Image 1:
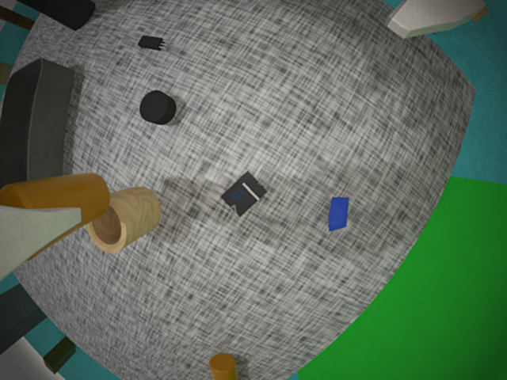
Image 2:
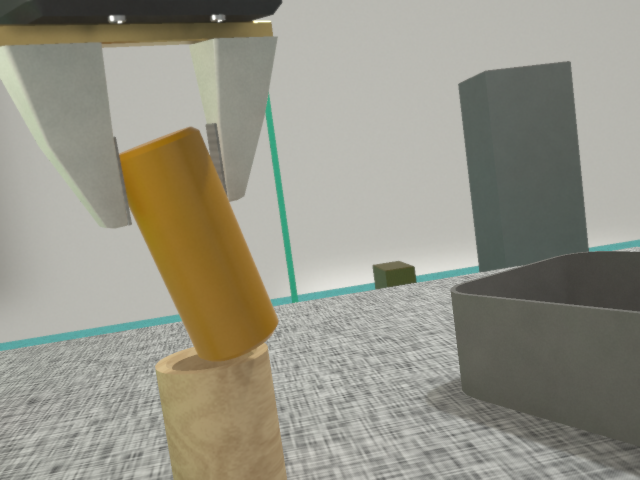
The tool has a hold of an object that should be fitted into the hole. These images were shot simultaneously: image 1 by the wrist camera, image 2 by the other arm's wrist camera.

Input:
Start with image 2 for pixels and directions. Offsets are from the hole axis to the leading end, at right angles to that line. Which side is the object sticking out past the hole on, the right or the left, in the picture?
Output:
right
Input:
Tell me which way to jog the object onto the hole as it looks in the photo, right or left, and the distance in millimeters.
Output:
Left, 11.4 millimeters
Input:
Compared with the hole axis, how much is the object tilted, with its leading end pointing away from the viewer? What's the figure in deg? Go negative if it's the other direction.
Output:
8
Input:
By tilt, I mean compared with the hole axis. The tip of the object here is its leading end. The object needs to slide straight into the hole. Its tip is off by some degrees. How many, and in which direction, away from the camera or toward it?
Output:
8 degrees, away from the camera.
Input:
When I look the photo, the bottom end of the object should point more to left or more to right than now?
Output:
left
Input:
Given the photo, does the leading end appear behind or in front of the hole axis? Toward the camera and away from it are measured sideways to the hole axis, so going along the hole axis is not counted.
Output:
in front
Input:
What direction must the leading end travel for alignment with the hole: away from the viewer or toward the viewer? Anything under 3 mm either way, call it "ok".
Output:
away
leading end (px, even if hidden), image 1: (92, 195)
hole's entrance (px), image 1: (103, 225)
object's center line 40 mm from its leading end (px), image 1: (59, 206)
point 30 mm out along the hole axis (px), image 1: (76, 237)
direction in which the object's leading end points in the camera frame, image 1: [-0.23, -0.14, 0.96]
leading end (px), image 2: (240, 340)
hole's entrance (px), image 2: (212, 355)
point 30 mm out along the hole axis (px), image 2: (200, 282)
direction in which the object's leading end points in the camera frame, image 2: [0.34, 0.90, 0.27]
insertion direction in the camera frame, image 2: [0.13, 0.99, 0.09]
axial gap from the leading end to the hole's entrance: 0.92 cm
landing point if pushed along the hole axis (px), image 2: (243, 364)
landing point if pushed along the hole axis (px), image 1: (100, 193)
